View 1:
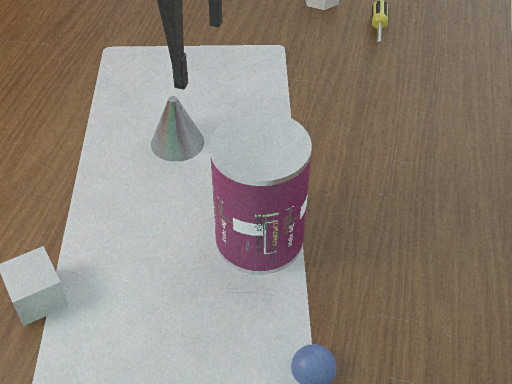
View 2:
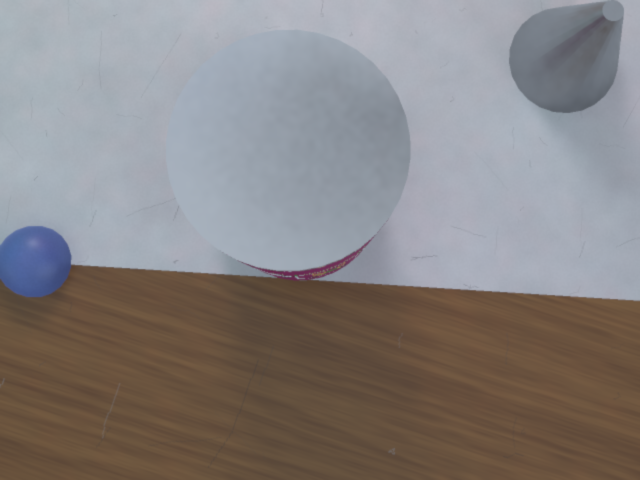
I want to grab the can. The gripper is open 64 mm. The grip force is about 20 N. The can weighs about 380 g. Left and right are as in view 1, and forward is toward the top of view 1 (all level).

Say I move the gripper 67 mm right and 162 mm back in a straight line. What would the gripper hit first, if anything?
Nothing
